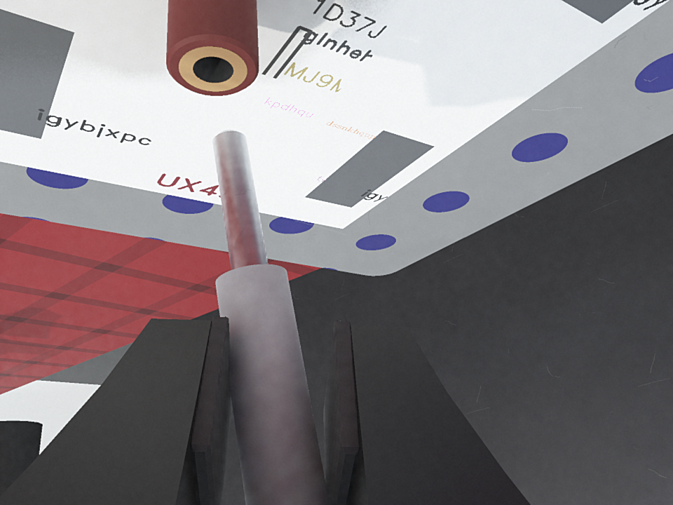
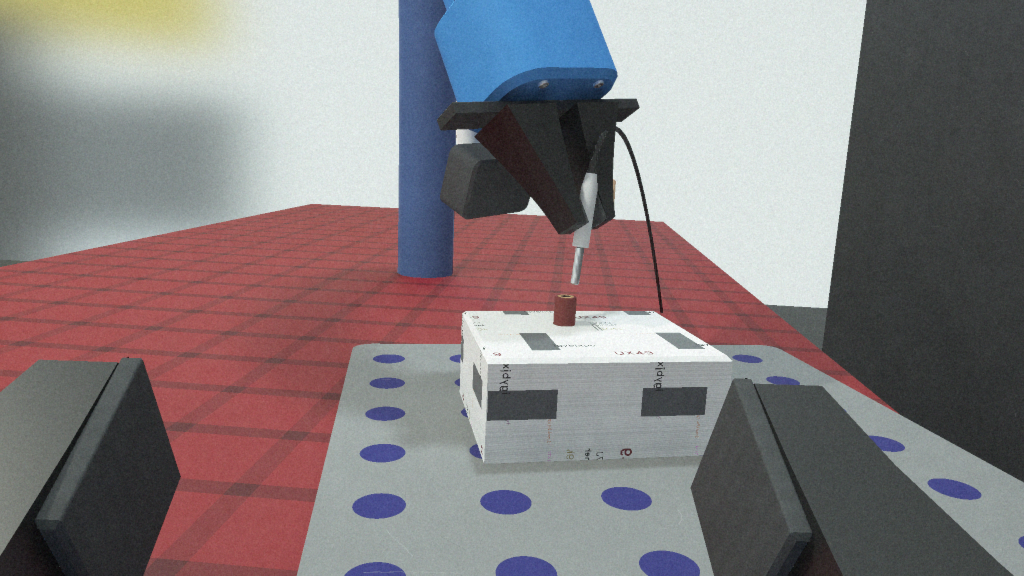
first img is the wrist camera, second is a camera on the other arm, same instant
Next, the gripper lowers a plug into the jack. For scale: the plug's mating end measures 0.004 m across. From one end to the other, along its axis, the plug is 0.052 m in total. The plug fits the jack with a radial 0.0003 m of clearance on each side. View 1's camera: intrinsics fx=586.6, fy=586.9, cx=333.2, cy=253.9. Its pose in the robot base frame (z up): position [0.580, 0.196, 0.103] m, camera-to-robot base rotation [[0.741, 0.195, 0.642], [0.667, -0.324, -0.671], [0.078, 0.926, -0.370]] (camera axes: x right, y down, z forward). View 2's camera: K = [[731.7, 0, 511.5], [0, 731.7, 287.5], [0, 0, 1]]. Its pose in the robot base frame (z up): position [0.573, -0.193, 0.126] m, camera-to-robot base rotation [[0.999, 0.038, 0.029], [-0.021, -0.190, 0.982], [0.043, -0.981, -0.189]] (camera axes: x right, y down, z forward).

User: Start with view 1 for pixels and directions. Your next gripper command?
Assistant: Swing the plug's tail end 7 deg to the left, pivoting on its tip. Shift the plug 1.7 mm to the left and 4.0 mm nearer to the camera. Then push it straight in.
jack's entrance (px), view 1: (213, 69)
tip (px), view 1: (228, 136)
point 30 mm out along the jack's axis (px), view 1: (213, 321)
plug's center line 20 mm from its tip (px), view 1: (254, 295)
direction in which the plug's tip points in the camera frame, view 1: [-0.20, -0.92, 0.35]
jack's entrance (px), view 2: (565, 296)
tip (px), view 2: (574, 284)
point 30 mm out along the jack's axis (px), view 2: (569, 233)
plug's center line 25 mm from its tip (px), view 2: (582, 232)
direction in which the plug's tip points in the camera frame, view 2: [-0.14, 0.98, 0.11]
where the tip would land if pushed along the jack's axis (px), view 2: (573, 297)
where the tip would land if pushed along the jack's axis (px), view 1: (228, 92)
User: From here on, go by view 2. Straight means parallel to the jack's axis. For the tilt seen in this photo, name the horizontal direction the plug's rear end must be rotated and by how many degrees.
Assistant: Left, 5°
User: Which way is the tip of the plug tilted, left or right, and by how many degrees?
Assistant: Left, 5 degrees
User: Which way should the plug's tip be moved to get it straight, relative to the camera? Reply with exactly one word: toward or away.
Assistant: away
